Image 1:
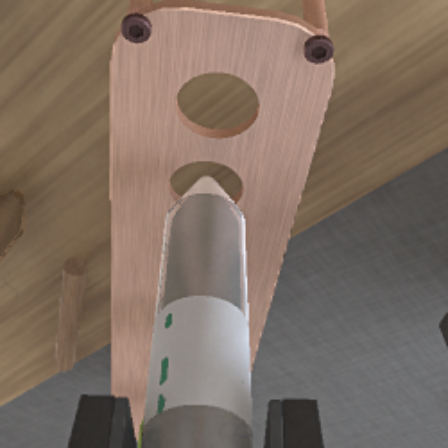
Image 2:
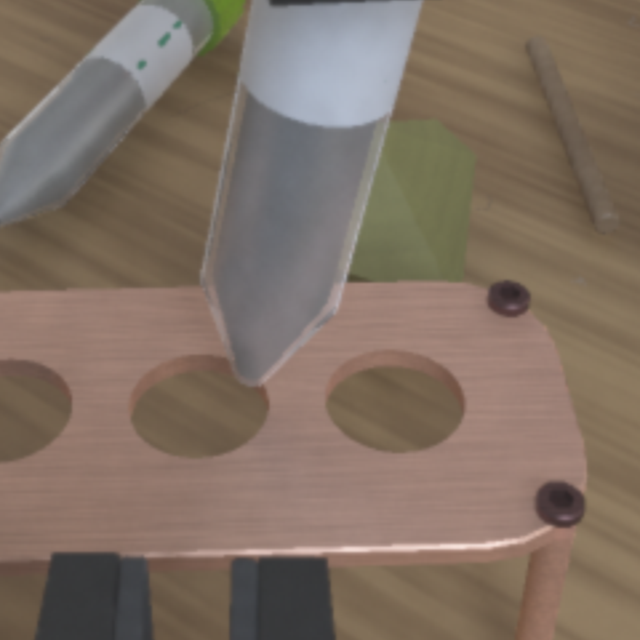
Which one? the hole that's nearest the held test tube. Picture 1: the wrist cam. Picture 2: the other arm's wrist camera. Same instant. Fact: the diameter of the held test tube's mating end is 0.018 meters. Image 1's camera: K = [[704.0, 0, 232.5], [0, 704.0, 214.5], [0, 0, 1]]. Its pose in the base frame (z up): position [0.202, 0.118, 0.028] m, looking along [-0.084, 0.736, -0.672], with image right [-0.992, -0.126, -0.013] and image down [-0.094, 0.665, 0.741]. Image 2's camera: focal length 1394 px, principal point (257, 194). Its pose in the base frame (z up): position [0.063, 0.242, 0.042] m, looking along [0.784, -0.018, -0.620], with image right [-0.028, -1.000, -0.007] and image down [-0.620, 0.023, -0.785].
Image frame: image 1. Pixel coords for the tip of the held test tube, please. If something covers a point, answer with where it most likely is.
(206, 183)

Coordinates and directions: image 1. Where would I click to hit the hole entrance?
(205, 188)

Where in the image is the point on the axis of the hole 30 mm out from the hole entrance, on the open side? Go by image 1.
(200, 282)

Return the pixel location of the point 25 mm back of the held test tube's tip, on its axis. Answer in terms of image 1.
(204, 251)

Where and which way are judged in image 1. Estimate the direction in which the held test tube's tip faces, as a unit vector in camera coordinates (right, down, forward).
[-0.01, -0.62, 0.79]

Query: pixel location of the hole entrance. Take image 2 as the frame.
(198, 404)

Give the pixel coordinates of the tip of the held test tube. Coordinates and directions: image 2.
(250, 374)

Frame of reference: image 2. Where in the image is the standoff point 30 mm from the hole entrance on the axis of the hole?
(190, 235)

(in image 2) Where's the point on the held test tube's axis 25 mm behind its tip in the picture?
(283, 232)

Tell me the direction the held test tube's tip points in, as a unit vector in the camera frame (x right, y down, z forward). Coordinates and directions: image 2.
[-0.16, 0.78, 0.61]

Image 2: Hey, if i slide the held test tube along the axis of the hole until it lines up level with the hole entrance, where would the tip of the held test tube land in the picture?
(250, 401)

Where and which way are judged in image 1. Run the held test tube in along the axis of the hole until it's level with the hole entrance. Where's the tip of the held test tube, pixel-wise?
(207, 168)

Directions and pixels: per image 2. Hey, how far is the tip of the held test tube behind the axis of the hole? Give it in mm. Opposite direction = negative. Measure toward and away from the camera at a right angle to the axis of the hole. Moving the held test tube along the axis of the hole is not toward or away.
0.2

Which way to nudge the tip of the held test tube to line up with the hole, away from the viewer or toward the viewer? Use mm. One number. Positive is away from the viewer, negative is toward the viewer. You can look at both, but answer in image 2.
-0.2

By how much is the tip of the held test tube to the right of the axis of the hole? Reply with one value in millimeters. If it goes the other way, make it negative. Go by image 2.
7.1

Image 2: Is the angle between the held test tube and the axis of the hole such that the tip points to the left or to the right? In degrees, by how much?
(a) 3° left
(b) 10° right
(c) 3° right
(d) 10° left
d

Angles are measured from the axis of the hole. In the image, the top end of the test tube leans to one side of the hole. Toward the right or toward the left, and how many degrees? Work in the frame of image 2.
Toward the right, 10°

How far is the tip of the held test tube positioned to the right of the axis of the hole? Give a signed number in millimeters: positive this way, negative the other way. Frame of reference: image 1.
0.1
